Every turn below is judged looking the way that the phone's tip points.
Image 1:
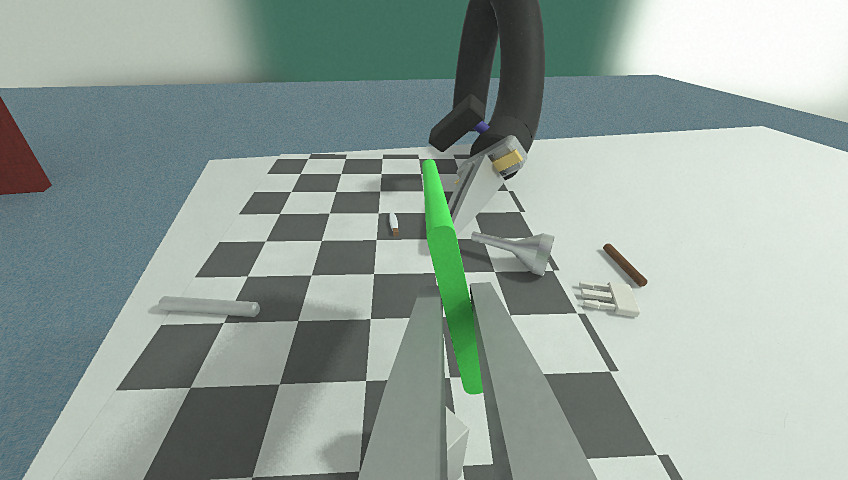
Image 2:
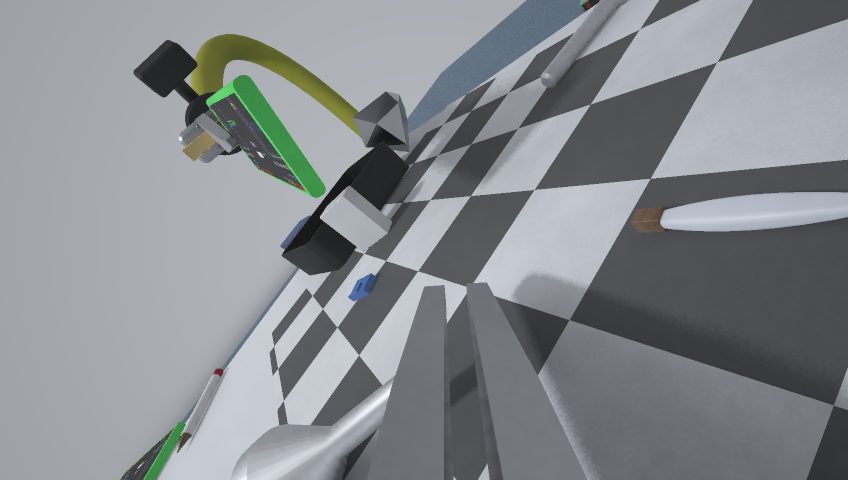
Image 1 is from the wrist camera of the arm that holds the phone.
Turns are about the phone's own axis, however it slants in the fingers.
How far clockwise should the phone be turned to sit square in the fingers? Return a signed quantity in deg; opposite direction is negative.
8
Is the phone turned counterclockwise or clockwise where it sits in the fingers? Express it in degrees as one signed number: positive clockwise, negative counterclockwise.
-8
